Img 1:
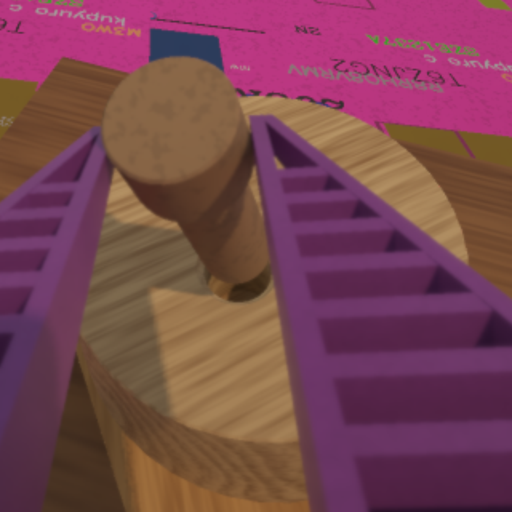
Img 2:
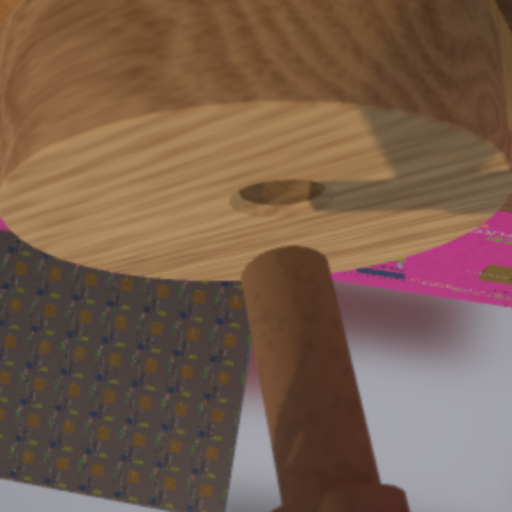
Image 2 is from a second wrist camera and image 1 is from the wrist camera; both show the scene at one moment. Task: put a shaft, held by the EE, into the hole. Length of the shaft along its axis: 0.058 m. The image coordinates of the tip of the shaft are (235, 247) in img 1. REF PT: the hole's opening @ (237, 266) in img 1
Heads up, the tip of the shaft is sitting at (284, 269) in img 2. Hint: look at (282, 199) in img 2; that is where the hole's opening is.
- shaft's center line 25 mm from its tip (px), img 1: (212, 201)
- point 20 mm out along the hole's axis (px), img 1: (232, 209)
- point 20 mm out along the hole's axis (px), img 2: (290, 306)
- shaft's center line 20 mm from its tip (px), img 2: (305, 371)
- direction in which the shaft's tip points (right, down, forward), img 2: [-0.20, -0.90, 0.40]
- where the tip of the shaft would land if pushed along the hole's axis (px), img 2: (278, 188)
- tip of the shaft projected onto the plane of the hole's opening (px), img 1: (239, 288)

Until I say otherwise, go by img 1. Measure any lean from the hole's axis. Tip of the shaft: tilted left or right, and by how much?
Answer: Right by 8°

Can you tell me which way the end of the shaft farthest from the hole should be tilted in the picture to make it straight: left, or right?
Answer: Right

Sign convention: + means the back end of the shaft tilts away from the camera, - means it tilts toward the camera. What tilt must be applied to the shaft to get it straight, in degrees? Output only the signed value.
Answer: +17

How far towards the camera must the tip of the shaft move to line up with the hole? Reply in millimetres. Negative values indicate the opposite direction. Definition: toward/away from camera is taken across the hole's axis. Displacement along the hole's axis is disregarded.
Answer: -5.8

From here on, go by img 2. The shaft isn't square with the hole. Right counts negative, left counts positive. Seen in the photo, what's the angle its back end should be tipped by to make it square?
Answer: 7°
